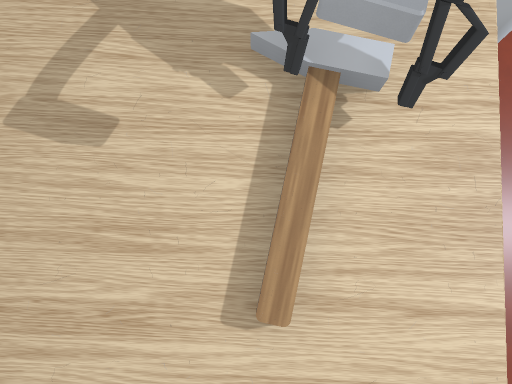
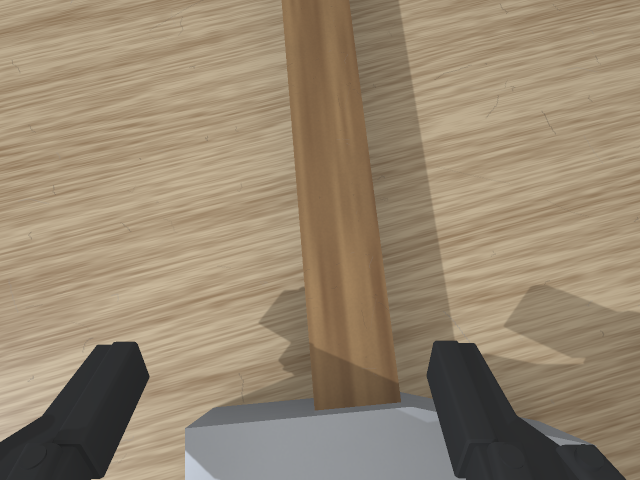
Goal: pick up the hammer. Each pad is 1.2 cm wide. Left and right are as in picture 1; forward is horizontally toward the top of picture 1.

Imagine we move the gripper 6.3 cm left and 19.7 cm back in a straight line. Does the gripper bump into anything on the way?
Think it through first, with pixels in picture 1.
Path of the gripper's tip: (347, 86) to (267, 351)
Height above the table: 3.7 cm to 3.7 cm
Nothing is in the way.
Answer: No
